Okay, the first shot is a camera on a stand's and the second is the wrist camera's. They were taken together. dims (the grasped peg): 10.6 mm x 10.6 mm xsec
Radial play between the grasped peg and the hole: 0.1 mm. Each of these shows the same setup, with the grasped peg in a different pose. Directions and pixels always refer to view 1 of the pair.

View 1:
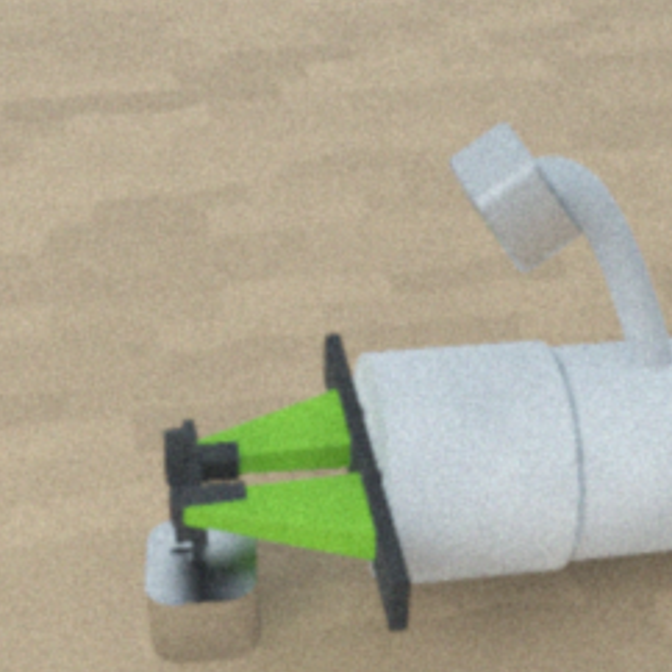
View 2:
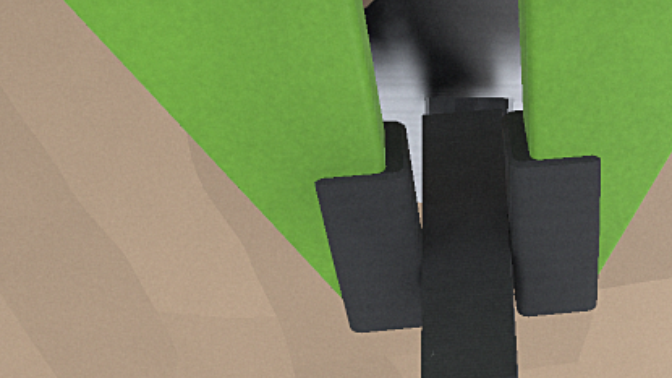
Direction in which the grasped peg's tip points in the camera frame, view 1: [0.03, 0.89, 0.46]
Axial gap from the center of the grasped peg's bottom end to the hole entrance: 3.0 mm

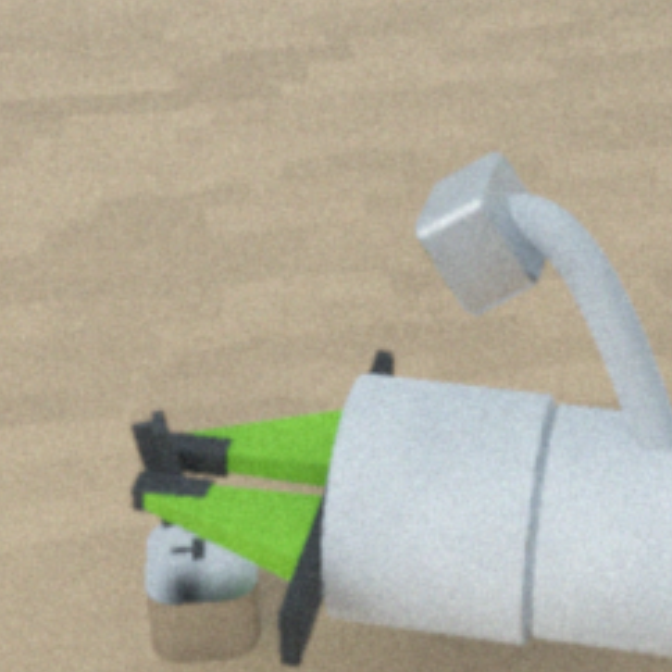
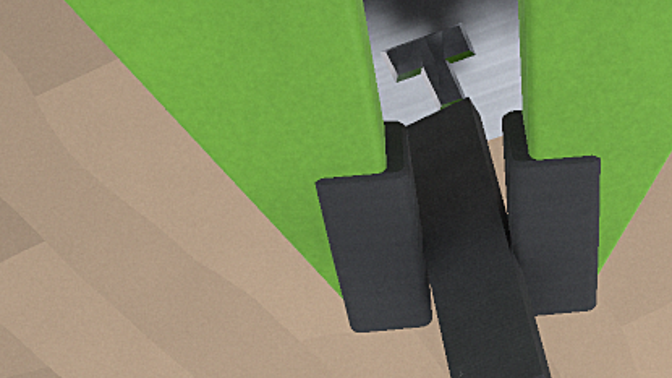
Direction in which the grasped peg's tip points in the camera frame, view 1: [0.15, 0.81, 0.56]
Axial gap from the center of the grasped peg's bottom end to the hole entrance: 11.1 mm

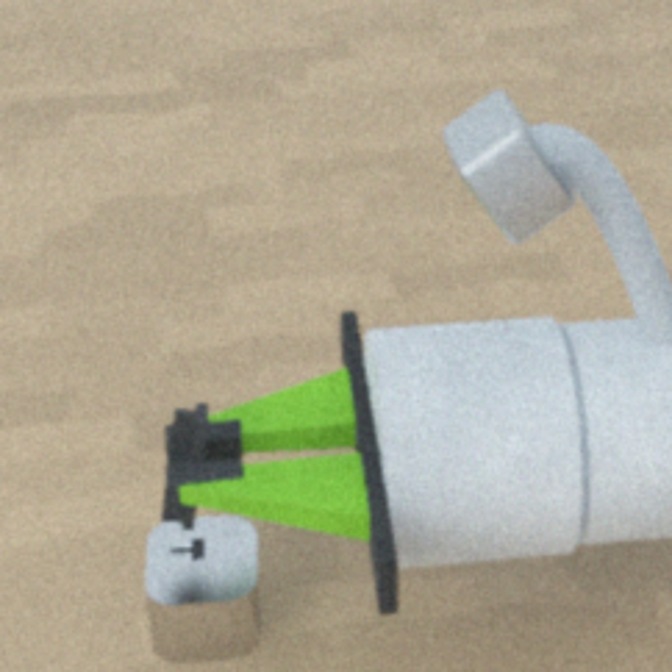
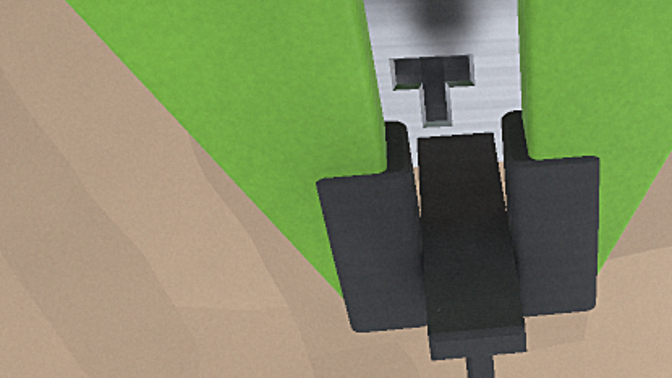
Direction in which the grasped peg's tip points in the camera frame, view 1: [-0.17, 0.86, 0.48]
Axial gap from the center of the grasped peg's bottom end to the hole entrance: 14.0 mm

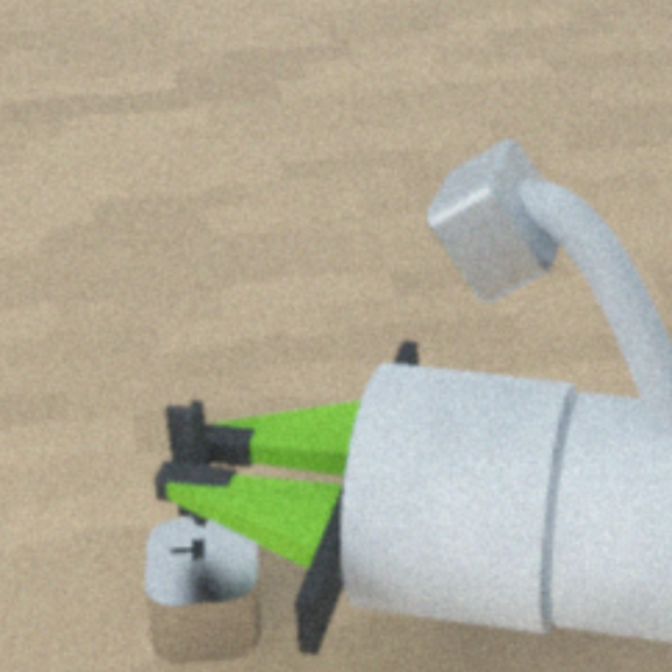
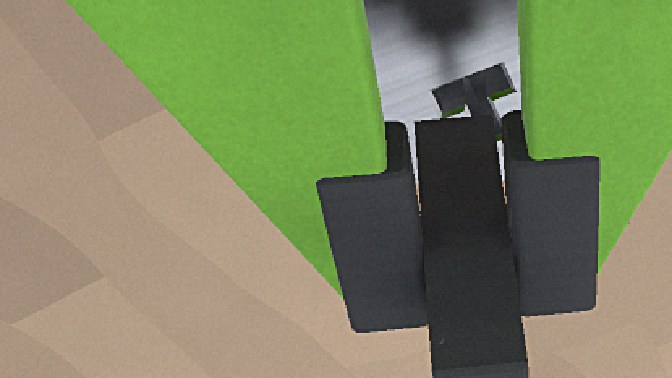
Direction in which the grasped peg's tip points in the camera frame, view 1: [0.03, 0.86, 0.50]
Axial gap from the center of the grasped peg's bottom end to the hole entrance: 11.0 mm

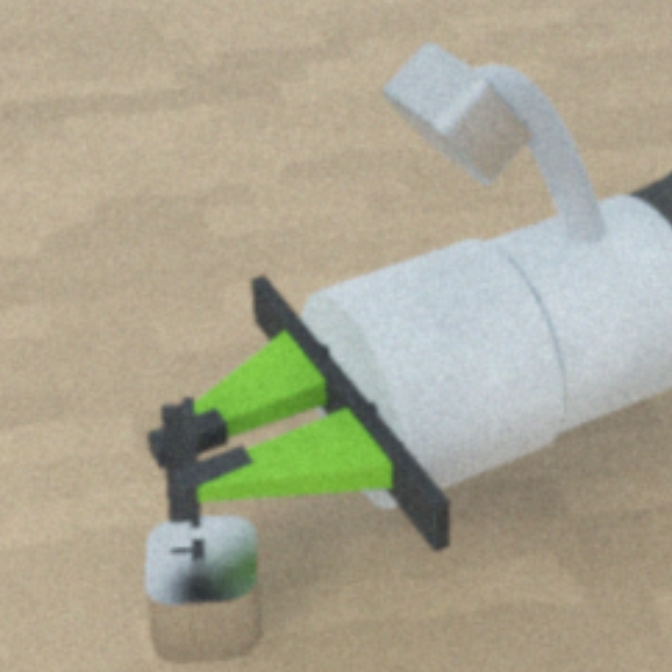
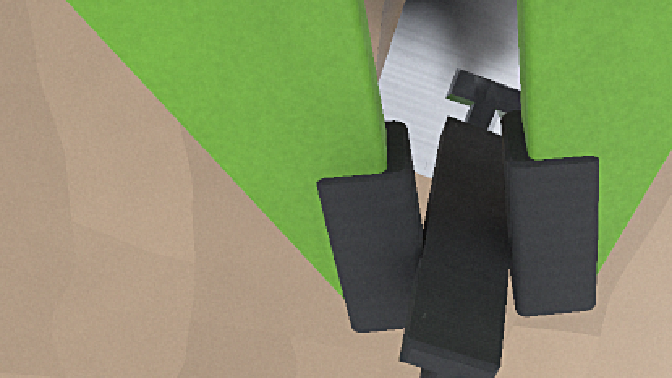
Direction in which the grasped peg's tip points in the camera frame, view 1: [0.00, 0.91, 0.42]
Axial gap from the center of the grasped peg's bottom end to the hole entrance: 10.6 mm
